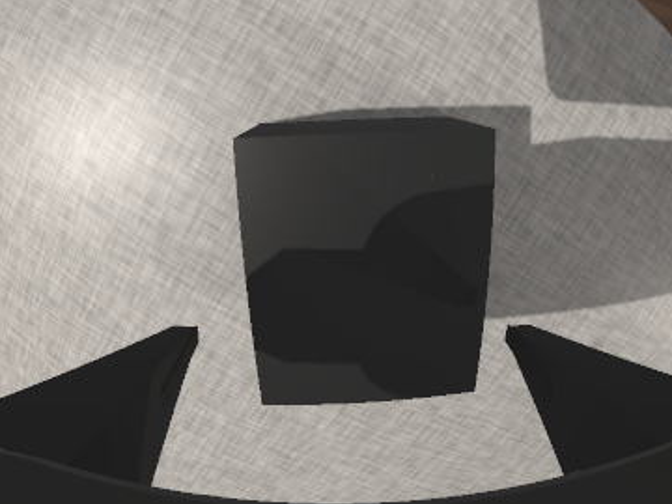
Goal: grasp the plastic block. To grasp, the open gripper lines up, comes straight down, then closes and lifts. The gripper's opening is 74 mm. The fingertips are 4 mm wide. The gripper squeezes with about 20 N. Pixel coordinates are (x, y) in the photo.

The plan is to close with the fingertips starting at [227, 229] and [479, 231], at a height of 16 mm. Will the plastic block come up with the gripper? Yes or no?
Yes
